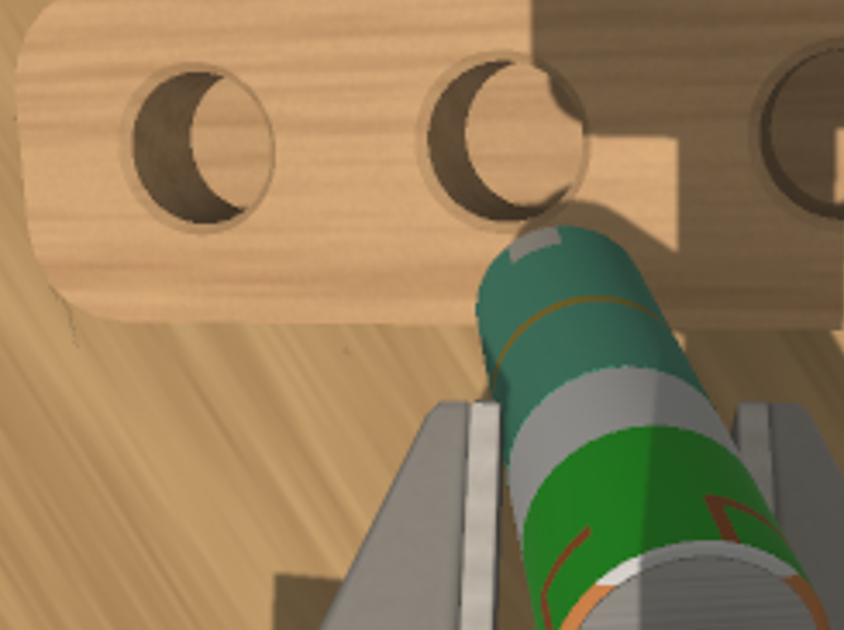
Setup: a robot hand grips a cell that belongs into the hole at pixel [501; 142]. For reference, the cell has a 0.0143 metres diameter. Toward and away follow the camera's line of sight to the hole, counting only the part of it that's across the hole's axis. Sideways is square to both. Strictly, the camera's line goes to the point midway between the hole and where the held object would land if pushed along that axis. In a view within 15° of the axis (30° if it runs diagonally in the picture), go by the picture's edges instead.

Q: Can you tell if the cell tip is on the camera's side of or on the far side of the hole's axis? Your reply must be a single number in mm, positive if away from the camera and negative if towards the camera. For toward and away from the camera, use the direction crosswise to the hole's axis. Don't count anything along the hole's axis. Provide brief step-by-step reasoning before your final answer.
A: Tip at (560, 305), hole at (501, 142)
Gap along the axis ≈ 13.0 mm
Pushed straight in, it lands at (593, 280)
Its miss has a component of 26.3 px towards the camera
Scale that way ≈ 10.34 px/mm
Offset = 26.3 / 10.34 = 2.5 mm
Answer: -2.5

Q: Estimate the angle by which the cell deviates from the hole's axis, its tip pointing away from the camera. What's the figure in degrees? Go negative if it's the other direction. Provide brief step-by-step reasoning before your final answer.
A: Tip at (560, 305)
30 mm back along its center line: (622, 476)
If it were straight, that would be at (447, 391)
The difference has a component of 109.7 px towards the camera
At about 15.04 px/mm, that's 109.7 / 15.04 = 7.3 mm
Its rear end leans asin(7.3 / 30) = 14° that way, so its tip points away from the camera
Answer: 14

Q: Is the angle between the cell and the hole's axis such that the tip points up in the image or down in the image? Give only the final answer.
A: Up

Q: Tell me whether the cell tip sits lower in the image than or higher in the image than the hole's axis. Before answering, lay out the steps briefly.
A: Tip at (560, 305), hole at (501, 142)
Gap along the axis ≈ 13.0 mm
Pushed straight in, it lands at (593, 280)
Its miss has a component of 163.3 px down in the image
Scale that way ≈ 10.74 px/mm
Offset = 163.3 / 10.74 = 15.2 mm
Answer: Lower

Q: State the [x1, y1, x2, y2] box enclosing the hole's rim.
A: [424, 61, 580, 222]

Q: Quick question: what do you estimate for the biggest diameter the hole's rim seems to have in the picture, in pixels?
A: 163 px

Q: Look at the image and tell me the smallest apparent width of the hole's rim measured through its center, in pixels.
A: 155 px

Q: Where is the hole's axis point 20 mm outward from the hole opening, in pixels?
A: (431, 158)

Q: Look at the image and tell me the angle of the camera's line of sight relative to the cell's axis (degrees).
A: 23 degrees

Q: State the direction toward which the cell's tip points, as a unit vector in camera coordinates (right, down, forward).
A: [-0.13, -0.33, 0.94]

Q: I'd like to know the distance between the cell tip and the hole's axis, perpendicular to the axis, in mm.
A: 15.4 mm
